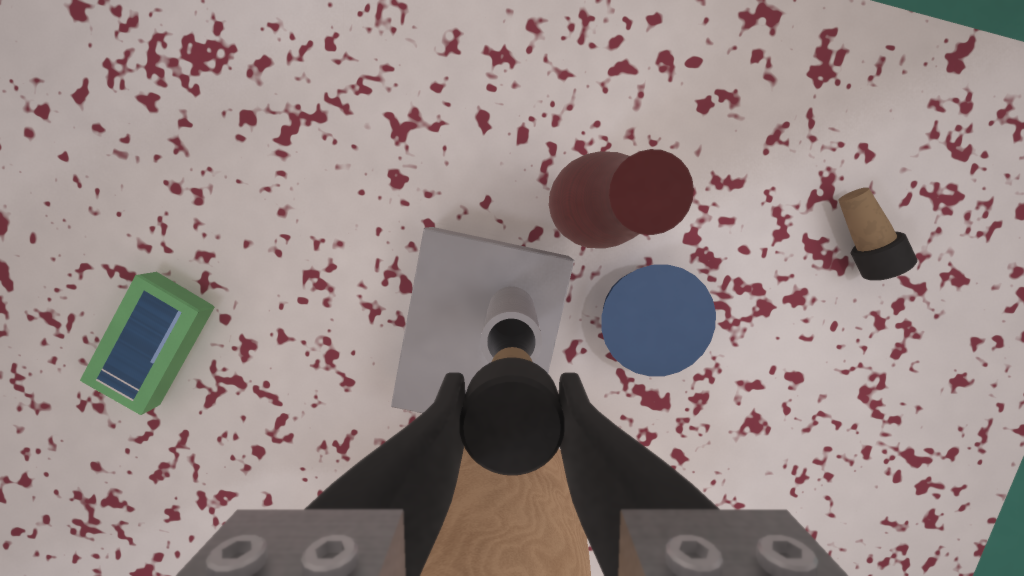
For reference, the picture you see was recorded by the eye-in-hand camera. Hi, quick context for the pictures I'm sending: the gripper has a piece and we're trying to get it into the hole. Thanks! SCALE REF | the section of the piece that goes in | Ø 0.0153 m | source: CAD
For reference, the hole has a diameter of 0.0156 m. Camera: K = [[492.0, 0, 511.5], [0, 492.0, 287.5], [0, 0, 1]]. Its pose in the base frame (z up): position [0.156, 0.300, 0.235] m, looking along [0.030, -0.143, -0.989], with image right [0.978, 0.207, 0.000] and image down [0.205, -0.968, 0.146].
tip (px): (512, 368)
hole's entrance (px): (511, 342)
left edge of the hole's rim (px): (487, 342)
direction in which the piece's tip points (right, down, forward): [0.00, -0.15, 0.99]
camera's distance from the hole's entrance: 16.0 cm
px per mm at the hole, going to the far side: 3.0
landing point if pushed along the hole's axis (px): (512, 347)
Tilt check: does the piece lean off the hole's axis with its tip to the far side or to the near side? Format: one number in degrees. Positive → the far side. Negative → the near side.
0
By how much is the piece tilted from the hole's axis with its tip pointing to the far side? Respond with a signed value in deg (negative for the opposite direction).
0
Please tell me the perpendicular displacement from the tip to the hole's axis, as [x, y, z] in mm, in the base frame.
[-0.6, 1.7, 0.0]
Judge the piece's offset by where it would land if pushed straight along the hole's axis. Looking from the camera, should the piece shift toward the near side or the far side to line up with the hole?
Near side
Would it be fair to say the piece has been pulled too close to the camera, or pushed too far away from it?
pushed
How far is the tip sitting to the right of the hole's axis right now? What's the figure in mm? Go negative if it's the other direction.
0.2
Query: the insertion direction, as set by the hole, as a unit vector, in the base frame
[0.00, 0.00, -1.00]
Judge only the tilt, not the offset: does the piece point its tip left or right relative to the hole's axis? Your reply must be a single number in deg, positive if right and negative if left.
0
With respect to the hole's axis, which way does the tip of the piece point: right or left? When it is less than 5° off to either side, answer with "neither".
neither
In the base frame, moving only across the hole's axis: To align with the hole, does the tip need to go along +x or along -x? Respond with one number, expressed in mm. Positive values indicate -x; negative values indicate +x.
0.6
